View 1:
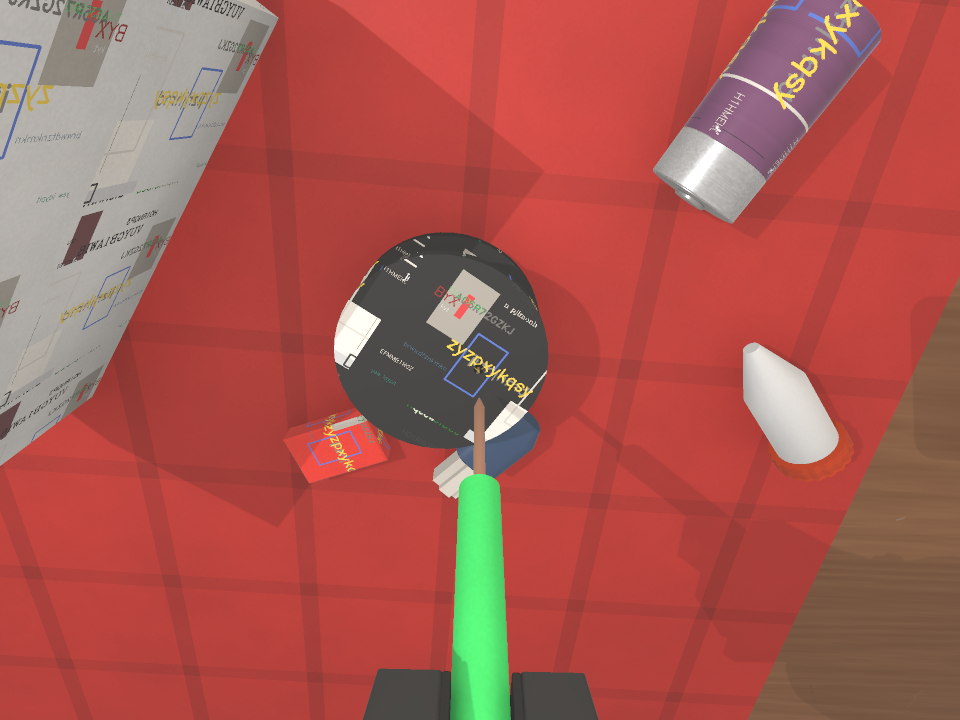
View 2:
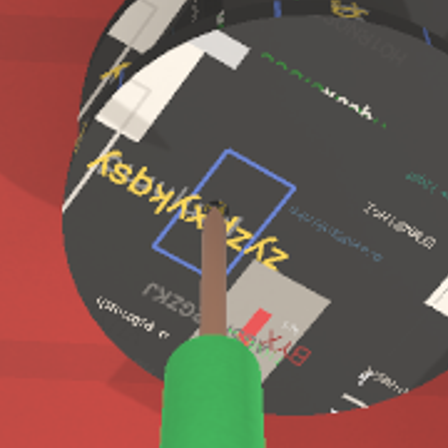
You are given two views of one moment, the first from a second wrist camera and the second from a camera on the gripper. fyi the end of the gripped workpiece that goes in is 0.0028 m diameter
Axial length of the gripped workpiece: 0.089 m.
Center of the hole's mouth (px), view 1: (478, 369)
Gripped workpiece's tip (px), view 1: (479, 398)
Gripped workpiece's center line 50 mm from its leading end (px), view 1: (479, 547)
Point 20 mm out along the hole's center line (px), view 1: (478, 404)
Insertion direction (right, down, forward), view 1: [0.00, -0.43, 0.90]
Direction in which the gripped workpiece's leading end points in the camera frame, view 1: [0.00, -0.54, 0.84]
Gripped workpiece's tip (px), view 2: (214, 207)
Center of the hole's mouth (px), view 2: (216, 211)
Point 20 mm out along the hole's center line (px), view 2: (217, 314)
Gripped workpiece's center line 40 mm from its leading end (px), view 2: (212, 414)
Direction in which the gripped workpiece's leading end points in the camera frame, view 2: [0.01, -0.26, 0.97]
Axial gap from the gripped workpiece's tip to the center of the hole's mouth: 7.2 mm
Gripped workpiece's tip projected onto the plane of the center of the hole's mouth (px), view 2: (214, 174)
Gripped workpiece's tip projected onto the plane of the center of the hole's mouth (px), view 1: (479, 386)
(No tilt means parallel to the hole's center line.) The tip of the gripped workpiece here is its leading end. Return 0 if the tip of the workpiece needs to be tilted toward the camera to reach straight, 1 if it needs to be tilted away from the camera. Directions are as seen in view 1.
1
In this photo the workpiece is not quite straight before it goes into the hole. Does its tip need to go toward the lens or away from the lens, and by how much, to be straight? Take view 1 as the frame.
Away from the lens, 7°
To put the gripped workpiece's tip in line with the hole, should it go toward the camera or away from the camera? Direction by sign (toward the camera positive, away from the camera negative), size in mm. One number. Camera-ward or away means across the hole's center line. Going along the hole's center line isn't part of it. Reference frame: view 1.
+5.5
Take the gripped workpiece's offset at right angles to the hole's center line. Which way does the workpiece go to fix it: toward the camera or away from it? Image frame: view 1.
Toward the camera, 5.5 mm.
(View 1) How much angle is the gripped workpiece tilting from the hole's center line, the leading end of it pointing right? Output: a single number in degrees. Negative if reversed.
0
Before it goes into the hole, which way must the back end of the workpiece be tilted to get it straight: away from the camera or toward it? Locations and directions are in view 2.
The back end must be tilted 7° away from the camera.
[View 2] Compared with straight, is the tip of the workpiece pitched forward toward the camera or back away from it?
The tip is pitched back away from the camera.
